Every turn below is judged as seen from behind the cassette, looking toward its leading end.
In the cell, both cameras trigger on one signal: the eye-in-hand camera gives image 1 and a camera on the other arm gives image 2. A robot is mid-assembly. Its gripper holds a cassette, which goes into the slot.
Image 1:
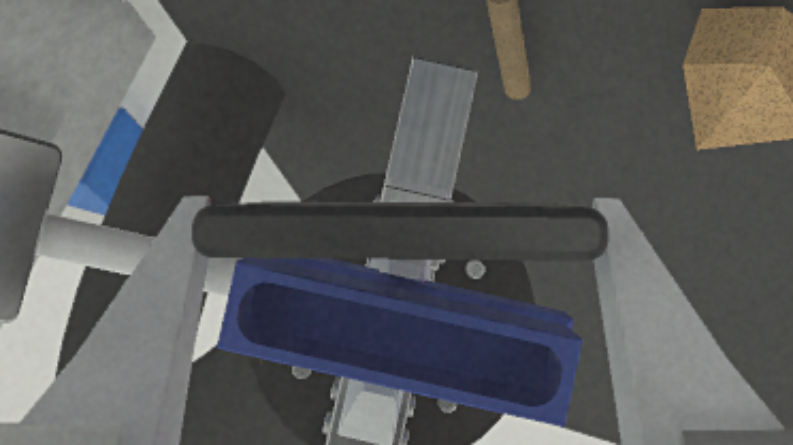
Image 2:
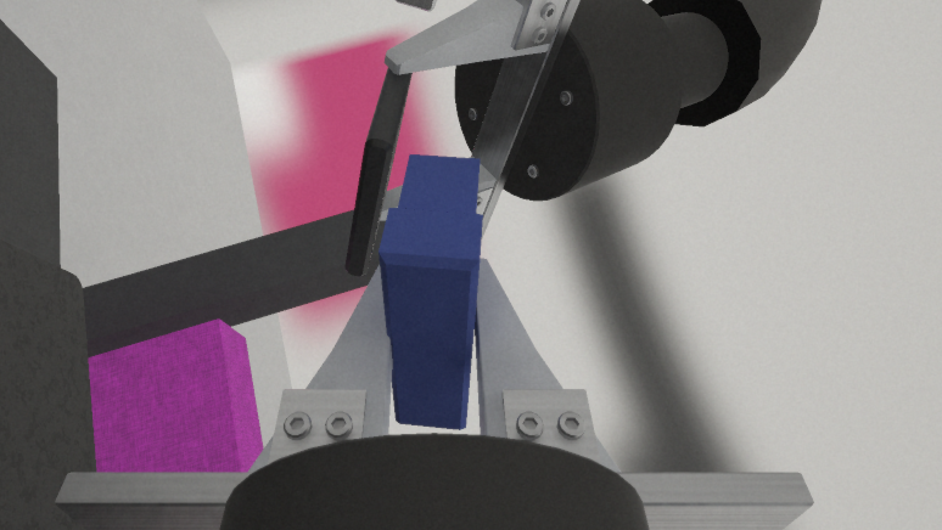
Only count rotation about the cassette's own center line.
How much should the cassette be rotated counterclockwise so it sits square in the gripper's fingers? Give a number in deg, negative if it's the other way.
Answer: 0
